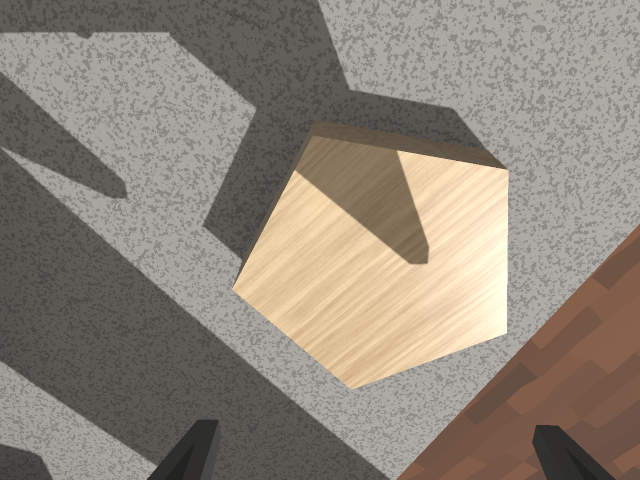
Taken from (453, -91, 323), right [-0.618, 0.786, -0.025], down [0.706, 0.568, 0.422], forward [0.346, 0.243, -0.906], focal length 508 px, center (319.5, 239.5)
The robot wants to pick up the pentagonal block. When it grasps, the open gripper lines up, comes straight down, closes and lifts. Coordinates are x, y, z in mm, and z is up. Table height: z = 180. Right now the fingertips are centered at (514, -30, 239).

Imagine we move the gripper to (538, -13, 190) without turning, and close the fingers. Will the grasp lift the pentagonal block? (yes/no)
no

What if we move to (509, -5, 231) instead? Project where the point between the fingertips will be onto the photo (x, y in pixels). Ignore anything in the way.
(465, 445)
